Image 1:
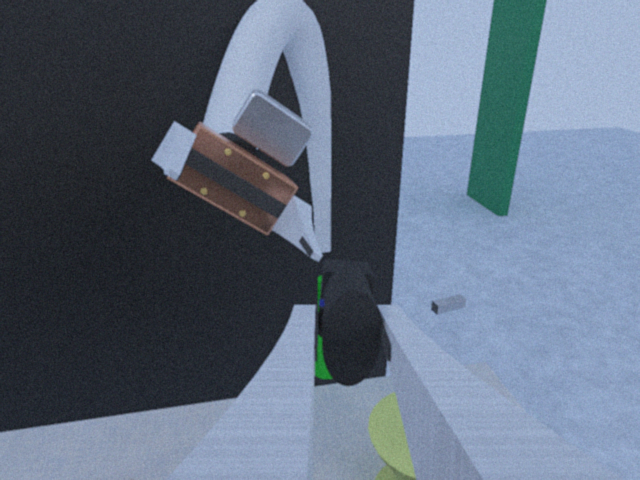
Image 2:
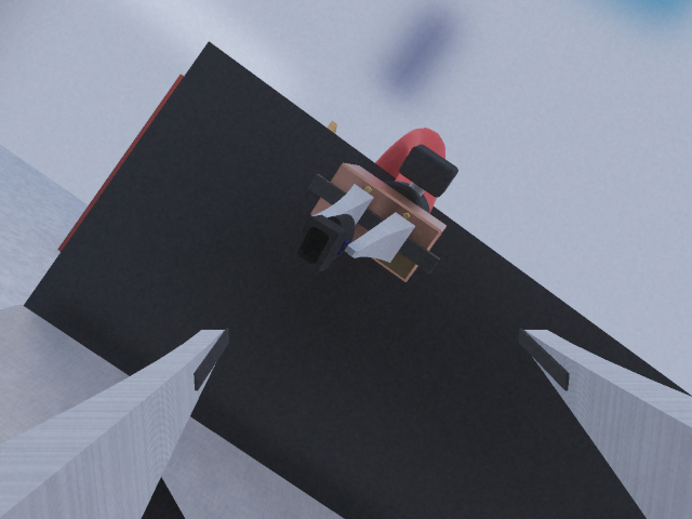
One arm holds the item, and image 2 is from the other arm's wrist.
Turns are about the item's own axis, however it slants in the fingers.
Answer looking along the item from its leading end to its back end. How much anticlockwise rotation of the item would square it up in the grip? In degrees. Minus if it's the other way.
-4

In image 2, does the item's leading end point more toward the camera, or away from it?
Toward

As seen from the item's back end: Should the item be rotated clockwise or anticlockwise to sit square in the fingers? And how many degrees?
Anticlockwise, 4 degrees

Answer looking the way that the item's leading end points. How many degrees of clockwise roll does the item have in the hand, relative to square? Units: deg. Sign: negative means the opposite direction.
4

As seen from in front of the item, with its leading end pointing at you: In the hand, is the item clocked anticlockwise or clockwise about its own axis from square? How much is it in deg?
Anticlockwise, 4 degrees
